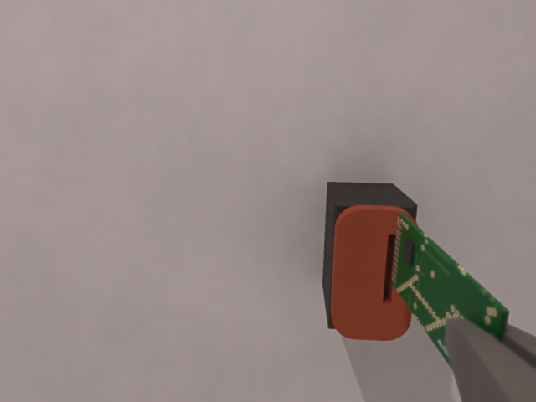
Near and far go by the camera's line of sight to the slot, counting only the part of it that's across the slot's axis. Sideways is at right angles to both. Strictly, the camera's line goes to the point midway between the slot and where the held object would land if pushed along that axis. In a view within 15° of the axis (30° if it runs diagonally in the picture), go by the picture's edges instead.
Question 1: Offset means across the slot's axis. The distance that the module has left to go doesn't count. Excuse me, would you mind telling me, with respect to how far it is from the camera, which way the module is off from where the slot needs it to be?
Too near the camera
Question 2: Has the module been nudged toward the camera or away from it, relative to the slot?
Toward it
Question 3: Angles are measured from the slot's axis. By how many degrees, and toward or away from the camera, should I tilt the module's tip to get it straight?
10 degrees, away from the camera.
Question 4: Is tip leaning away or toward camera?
toward
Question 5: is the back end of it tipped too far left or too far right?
right
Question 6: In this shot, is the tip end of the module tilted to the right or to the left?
It's tilted to the left.
